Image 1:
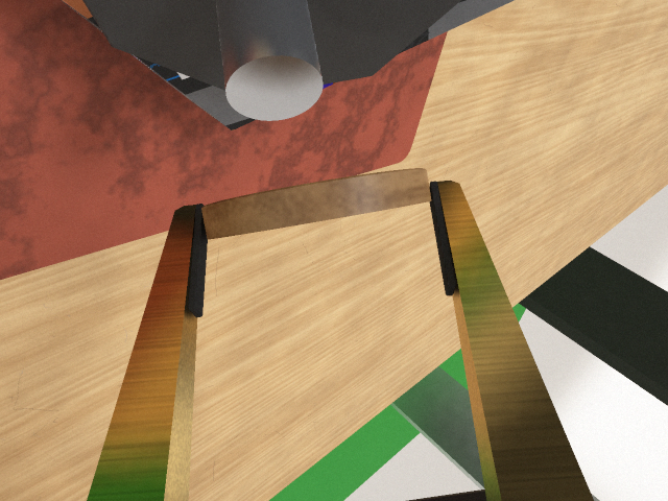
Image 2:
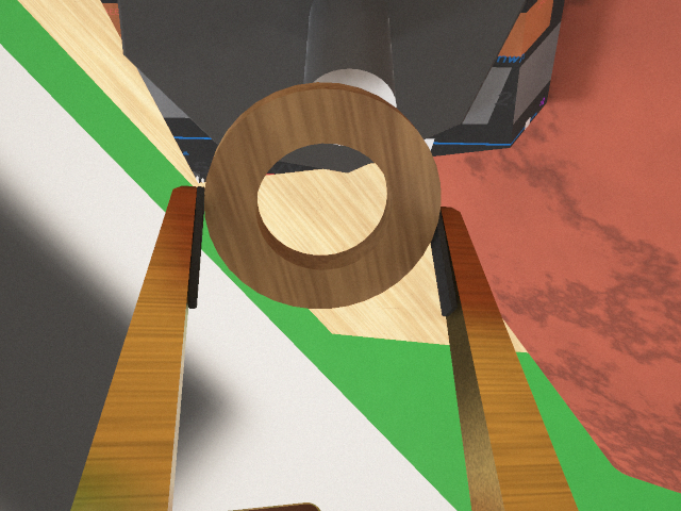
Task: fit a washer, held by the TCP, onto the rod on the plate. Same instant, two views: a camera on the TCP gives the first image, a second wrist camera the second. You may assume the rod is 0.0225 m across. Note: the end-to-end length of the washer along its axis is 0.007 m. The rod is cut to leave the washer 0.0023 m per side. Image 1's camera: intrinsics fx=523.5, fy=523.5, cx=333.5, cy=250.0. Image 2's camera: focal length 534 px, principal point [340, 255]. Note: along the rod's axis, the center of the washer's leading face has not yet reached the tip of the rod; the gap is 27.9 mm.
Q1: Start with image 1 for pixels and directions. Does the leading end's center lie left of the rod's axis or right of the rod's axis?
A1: Right
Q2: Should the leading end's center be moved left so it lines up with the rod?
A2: Yes
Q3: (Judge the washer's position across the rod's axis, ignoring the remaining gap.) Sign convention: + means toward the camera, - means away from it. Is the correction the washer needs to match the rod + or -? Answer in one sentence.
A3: The correction is -.
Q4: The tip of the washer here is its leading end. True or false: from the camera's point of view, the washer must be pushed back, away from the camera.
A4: True
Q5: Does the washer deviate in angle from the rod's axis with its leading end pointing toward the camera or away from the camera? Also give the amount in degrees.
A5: Toward, 26 degrees
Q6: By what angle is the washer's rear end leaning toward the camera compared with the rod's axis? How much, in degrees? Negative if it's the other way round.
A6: -26
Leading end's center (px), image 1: [314, 189]
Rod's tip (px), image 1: [275, 90]
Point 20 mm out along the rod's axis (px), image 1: [286, 164]
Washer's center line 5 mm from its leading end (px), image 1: [318, 212]
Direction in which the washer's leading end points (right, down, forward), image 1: [-0.17, -0.98, -0.07]
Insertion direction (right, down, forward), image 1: [-0.16, -0.92, 0.37]
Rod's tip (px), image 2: [348, 110]
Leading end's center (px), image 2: [322, 197]
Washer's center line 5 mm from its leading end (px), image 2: [324, 207]
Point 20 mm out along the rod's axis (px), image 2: [348, 169]
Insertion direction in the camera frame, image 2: [0.01, -0.80, 0.60]
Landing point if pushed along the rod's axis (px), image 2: [326, 111]
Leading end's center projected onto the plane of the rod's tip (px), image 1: [296, 82]
